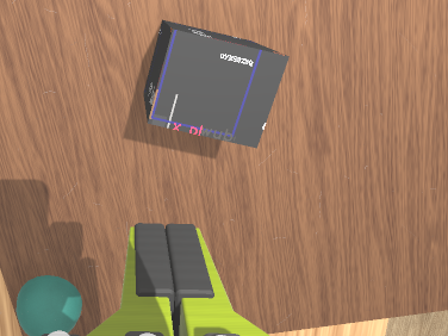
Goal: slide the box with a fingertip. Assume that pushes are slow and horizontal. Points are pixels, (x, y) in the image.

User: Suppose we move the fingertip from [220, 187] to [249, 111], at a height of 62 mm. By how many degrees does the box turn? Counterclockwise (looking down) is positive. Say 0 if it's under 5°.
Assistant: 28
